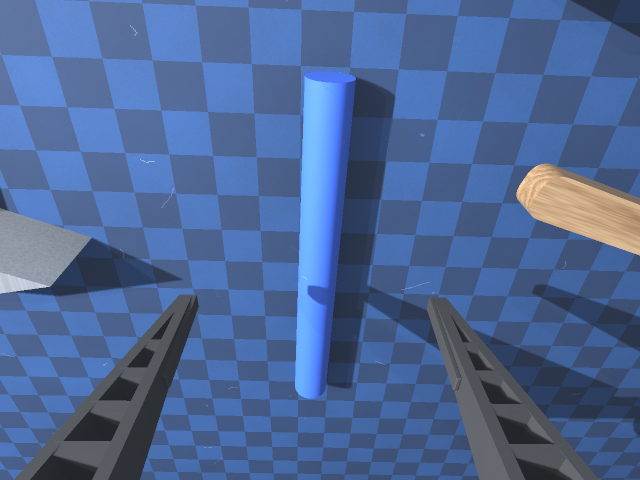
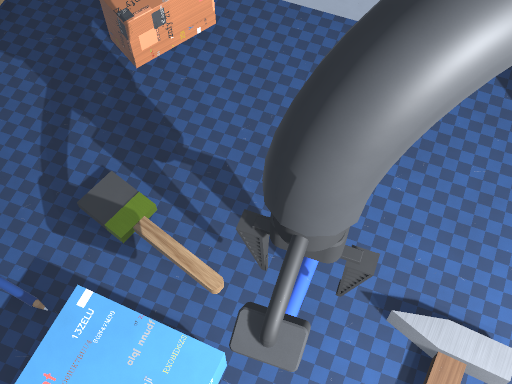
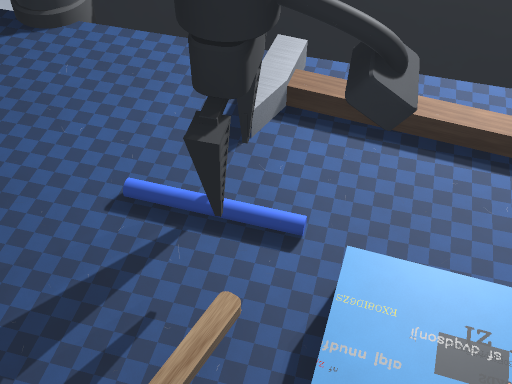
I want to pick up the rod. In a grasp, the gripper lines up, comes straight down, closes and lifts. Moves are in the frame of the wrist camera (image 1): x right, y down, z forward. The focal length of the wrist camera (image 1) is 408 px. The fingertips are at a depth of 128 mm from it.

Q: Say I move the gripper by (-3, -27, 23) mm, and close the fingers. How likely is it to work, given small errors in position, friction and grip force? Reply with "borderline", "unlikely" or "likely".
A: borderline

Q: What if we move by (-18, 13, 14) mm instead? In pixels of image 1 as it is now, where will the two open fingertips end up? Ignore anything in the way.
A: (159, 331) and (366, 333)

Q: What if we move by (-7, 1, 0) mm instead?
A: (177, 302) and (406, 305)

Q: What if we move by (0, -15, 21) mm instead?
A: (215, 250) and (412, 253)

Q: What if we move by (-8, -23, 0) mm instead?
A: (172, 226) and (401, 229)

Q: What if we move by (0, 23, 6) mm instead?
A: (203, 368) and (422, 370)

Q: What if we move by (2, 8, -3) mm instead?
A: (200, 327) and (435, 329)
